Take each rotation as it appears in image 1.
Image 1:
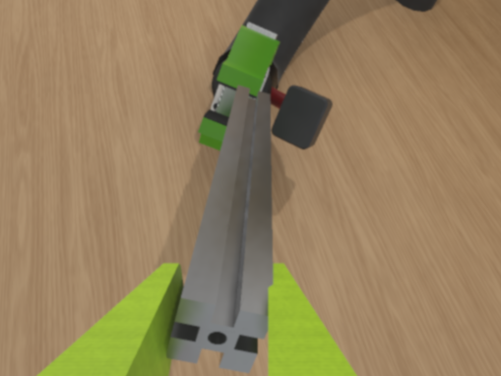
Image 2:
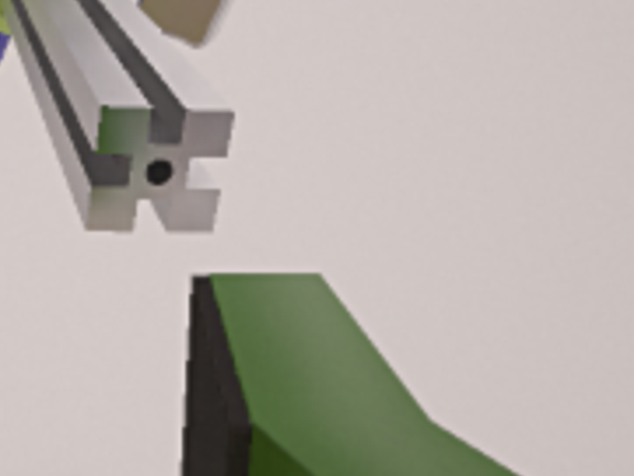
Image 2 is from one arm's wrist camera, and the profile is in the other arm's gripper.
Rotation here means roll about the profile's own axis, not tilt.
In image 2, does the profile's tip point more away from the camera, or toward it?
Toward

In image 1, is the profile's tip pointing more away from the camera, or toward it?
Away

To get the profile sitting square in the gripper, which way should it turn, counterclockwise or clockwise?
Counterclockwise
